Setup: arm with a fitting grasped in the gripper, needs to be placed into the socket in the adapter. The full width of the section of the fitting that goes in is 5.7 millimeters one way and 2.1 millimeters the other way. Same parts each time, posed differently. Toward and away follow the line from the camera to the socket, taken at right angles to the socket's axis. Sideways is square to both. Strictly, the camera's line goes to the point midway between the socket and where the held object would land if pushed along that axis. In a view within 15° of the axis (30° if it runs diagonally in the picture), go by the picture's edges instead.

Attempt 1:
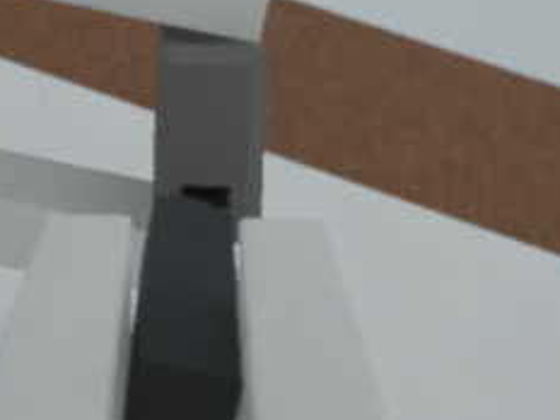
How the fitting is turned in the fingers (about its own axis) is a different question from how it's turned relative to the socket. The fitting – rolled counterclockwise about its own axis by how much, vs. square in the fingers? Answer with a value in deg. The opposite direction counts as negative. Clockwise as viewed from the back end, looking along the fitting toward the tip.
-12
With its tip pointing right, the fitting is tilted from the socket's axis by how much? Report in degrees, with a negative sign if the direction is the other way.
1
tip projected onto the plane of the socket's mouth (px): (187,196)

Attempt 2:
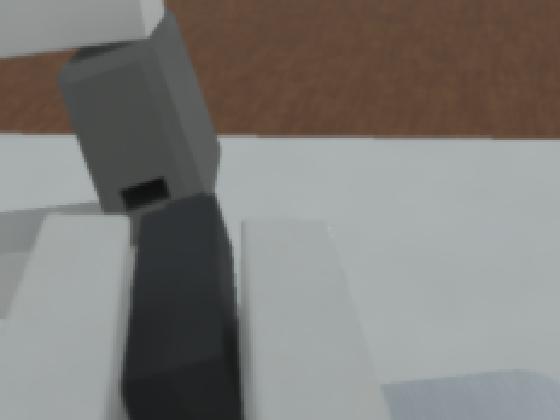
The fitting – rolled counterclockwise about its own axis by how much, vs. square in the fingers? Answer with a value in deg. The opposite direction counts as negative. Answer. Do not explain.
18
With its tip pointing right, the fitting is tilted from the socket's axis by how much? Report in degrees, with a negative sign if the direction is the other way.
-4
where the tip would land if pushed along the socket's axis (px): (192,181)

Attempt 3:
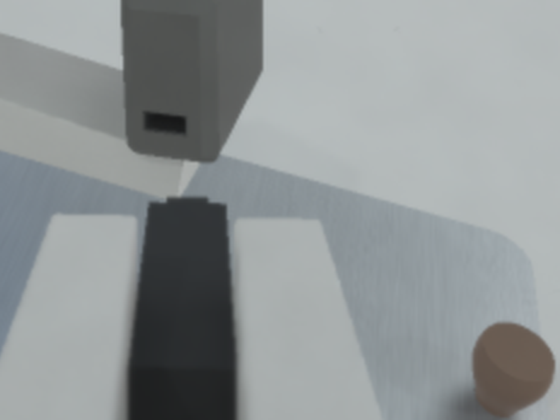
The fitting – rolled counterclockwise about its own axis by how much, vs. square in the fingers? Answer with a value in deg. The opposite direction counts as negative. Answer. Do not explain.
0
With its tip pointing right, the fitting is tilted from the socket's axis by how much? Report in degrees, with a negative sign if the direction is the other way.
-8
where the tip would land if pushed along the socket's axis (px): (226,129)

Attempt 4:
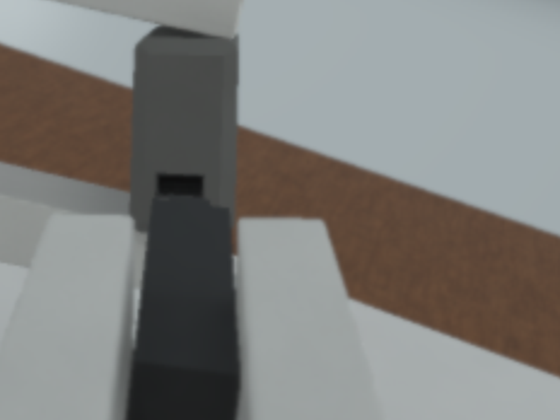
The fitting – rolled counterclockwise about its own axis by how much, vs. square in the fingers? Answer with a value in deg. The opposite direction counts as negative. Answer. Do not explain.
-7
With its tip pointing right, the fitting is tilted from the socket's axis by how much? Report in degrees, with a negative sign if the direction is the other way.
-2
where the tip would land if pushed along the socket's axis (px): (190,190)

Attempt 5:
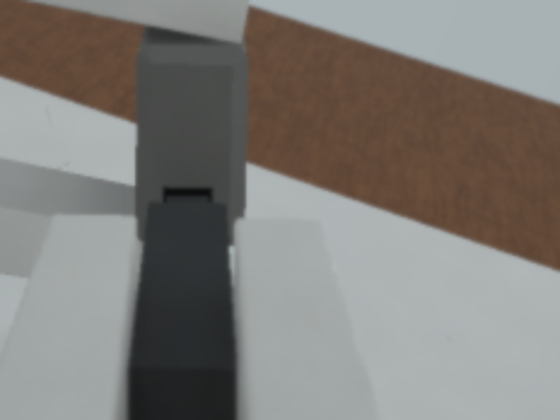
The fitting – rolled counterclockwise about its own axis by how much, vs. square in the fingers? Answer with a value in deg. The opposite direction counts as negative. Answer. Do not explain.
0
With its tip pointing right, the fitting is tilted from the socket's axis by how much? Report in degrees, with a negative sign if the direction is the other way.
0
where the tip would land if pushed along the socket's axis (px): (187,199)

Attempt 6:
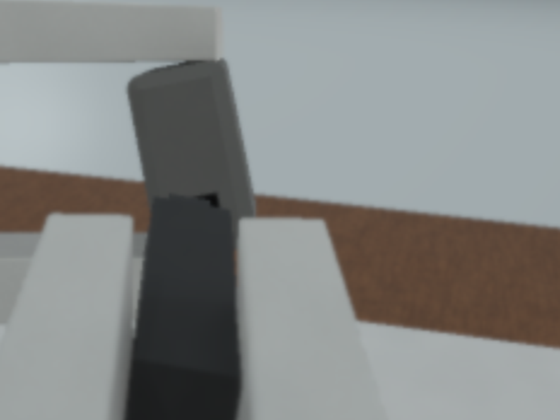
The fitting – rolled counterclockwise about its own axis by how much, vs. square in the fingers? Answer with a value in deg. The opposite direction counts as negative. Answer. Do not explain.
-9
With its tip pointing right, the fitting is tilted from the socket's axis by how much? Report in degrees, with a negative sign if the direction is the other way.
-2
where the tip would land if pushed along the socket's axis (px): (193,187)
